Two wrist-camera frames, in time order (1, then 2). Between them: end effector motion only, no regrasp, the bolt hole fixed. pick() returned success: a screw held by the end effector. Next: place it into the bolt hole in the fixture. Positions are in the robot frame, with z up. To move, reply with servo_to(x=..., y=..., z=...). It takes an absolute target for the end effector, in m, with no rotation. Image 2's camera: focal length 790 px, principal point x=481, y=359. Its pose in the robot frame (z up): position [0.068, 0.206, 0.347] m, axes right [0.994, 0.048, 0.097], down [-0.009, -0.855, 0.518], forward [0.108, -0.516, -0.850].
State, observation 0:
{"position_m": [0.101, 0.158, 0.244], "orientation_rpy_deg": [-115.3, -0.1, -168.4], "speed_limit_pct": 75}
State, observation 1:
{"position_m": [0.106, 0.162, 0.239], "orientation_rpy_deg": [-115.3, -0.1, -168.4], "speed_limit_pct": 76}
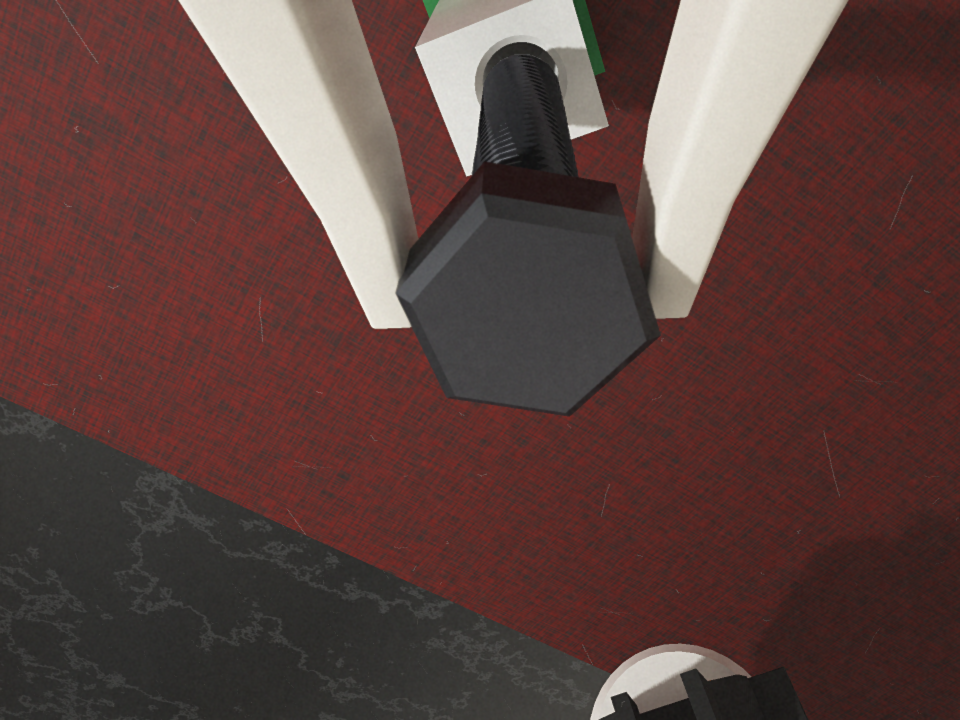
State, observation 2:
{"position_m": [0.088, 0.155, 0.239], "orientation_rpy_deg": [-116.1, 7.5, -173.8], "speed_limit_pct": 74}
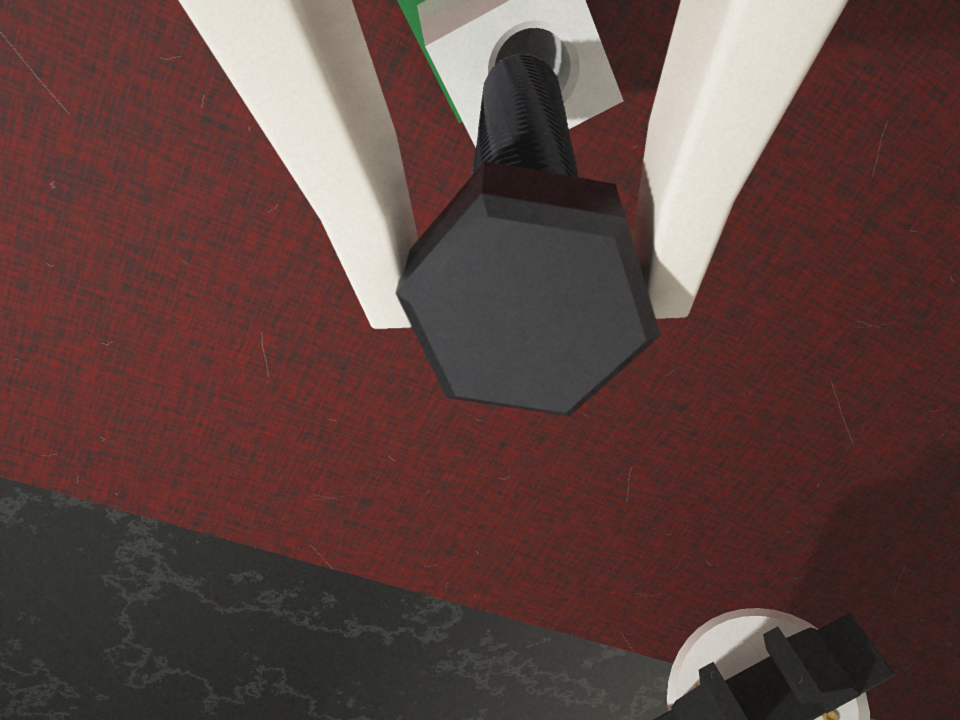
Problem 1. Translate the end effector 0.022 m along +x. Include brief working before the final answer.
Now at [0.088, 0.155, 0.239]
Move by [0.022, 0.000, 0.000]
x: 0.088 + 0.022 = 0.110
y: 0.155 + 0.000 = 0.155
z: 0.239 + 0.000 = 0.239
So: servo_to(x=0.110, y=0.155, z=0.239)

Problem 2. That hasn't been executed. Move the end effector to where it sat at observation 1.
servo_to(x=0.106, y=0.162, z=0.239)

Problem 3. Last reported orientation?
[-116.1, 7.5, -173.8]
